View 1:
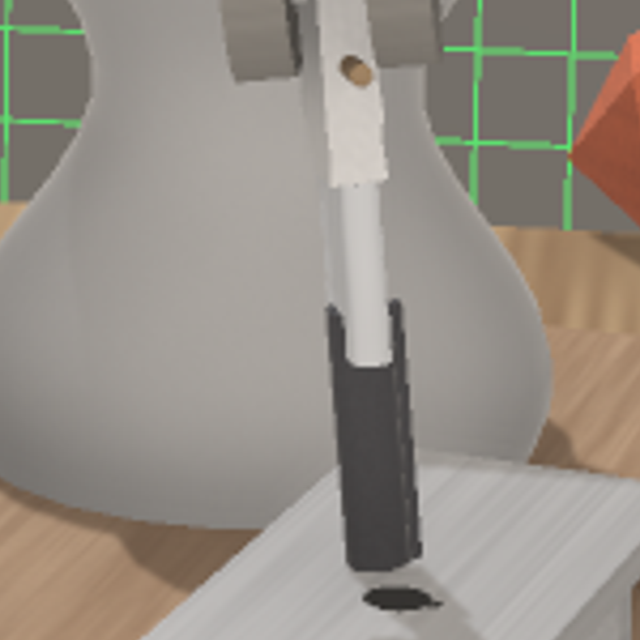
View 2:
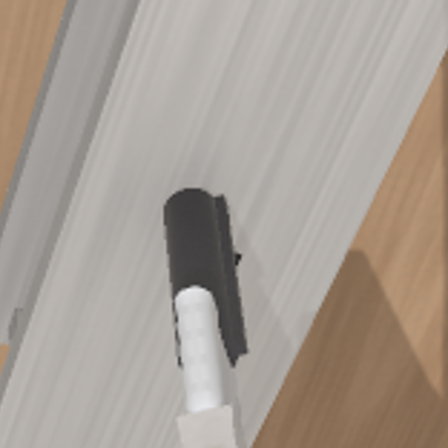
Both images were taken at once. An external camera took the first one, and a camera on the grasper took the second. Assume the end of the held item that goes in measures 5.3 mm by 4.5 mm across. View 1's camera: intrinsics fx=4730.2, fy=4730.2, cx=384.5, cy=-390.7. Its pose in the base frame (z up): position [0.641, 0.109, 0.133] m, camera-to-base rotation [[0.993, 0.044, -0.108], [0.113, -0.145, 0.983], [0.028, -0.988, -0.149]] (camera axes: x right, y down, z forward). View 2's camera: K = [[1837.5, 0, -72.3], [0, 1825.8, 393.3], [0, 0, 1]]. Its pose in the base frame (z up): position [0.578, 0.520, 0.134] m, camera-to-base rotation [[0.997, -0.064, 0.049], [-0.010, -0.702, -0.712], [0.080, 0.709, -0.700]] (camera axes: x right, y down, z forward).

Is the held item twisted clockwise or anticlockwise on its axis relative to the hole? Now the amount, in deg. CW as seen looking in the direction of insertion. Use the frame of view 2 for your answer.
33° anticlockwise

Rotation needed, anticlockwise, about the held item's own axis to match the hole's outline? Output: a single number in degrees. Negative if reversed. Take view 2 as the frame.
-33

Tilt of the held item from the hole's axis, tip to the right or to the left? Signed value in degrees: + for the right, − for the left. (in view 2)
6

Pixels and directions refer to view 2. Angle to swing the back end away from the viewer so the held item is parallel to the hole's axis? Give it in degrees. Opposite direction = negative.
3

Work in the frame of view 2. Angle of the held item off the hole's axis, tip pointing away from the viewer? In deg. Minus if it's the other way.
3

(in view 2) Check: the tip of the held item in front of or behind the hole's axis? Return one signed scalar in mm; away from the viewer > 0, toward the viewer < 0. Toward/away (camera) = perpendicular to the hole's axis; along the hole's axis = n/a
-6

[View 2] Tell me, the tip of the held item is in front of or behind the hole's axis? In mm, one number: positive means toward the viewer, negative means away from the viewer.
6
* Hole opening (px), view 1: x=397, y=598
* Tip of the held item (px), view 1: x=378, y=562
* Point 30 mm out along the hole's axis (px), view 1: x=410, y=171
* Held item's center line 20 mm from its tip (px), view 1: x=355, y=282
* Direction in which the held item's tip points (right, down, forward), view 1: [0.08, 0.99, 0.12]
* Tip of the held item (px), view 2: x=190, y=208
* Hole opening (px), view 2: x=206, y=255
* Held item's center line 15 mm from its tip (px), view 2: x=204, y=329
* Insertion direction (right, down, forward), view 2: [-0.08, -0.71, 0.70]
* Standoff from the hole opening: 0 mm
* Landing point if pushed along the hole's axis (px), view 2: x=189, y=205
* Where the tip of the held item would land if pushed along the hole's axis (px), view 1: x=378, y=568
